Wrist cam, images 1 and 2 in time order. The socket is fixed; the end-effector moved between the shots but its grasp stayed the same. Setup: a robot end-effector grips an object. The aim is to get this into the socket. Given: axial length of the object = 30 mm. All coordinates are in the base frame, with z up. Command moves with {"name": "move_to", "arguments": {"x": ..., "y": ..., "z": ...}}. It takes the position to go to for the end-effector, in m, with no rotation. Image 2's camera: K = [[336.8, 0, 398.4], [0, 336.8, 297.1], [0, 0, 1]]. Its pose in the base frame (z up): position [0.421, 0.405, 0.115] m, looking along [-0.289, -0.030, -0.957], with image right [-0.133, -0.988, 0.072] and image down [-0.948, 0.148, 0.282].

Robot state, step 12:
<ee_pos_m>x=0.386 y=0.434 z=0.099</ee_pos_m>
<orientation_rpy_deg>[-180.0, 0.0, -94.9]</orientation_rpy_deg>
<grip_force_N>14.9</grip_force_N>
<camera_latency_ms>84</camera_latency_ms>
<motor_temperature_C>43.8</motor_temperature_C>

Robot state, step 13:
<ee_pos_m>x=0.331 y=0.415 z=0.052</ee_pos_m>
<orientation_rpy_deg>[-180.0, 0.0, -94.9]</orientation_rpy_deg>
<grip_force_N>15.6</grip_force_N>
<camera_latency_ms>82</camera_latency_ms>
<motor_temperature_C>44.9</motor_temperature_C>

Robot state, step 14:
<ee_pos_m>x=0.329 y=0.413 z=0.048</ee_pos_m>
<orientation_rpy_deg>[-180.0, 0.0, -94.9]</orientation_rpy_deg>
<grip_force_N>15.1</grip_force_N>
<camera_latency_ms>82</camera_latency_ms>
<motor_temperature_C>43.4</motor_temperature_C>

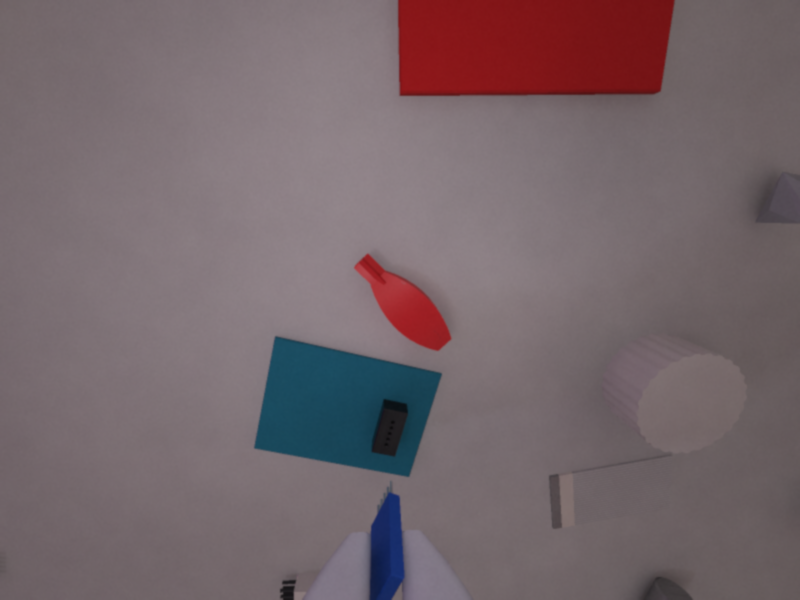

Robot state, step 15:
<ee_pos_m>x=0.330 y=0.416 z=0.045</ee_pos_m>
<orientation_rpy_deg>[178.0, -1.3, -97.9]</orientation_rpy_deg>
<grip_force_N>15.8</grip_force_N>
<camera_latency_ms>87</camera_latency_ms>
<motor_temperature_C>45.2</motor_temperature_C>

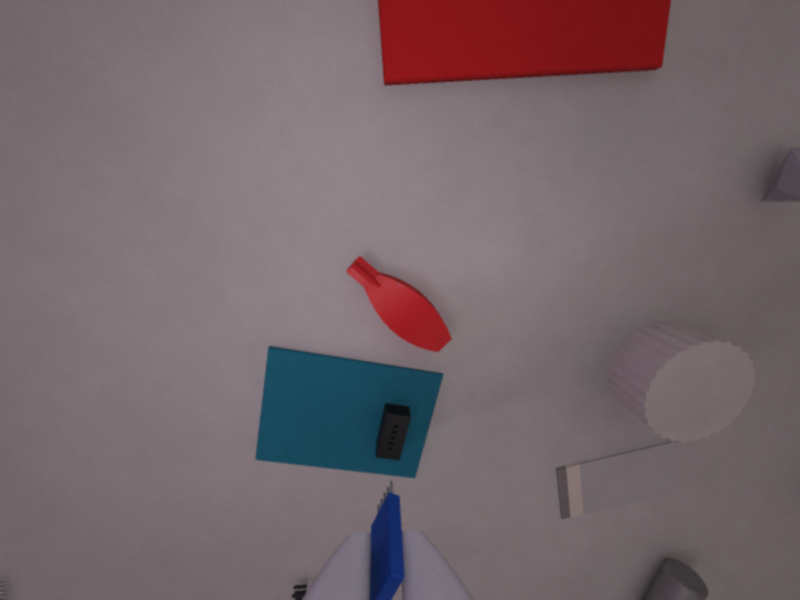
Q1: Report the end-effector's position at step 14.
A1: x=0.329 y=0.413 z=0.048

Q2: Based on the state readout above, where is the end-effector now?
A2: x=0.330 y=0.416 z=0.045

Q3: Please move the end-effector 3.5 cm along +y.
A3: {"name": "move_to", "arguments": {"x": 0.330, "y": 0.451, "z": 0.045}}

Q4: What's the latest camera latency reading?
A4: 87 ms
